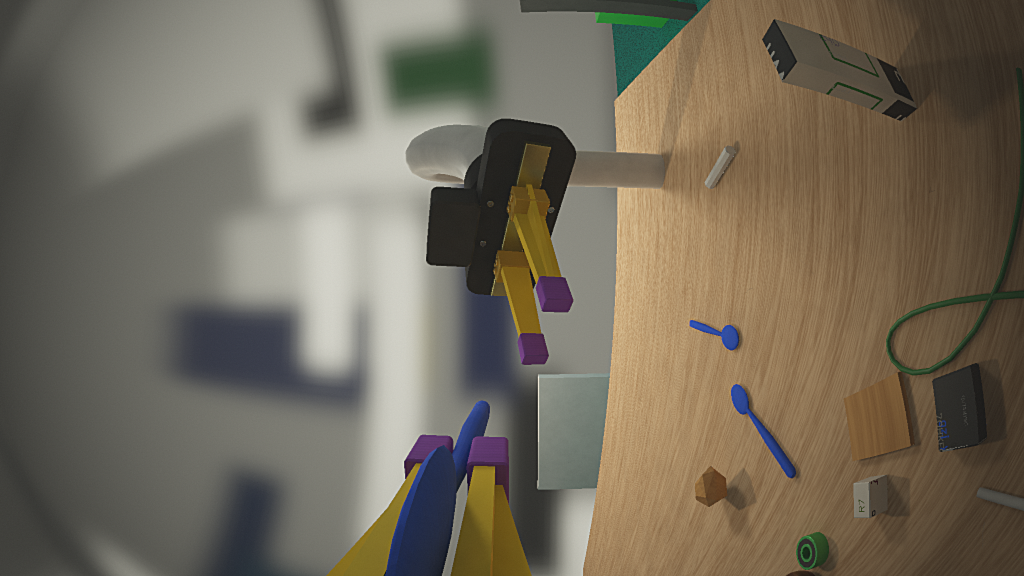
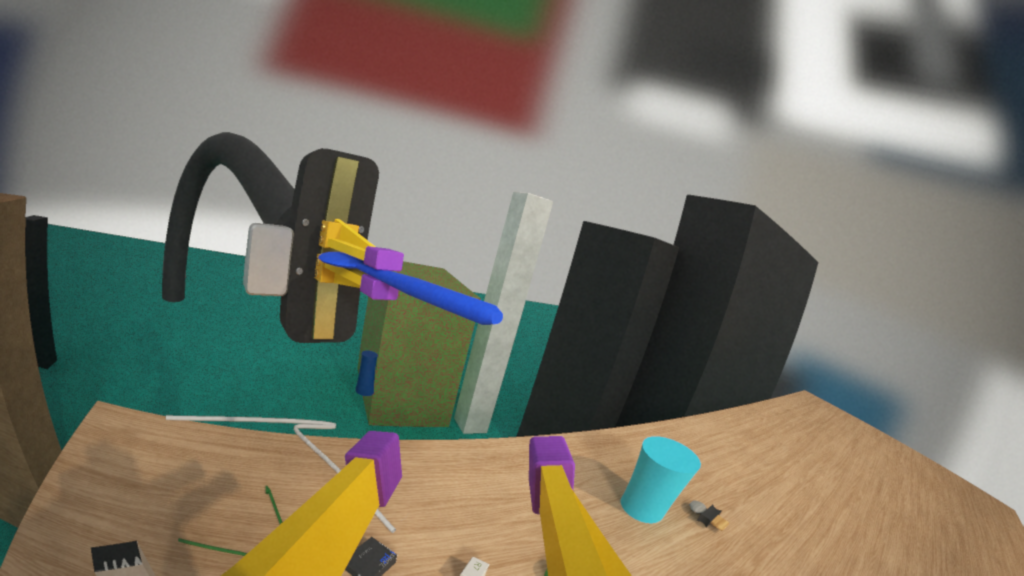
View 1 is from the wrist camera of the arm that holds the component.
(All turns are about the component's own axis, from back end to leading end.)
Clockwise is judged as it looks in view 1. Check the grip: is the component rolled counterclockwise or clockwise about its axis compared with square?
clockwise
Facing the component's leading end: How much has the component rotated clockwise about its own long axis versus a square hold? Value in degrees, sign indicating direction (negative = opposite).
-6
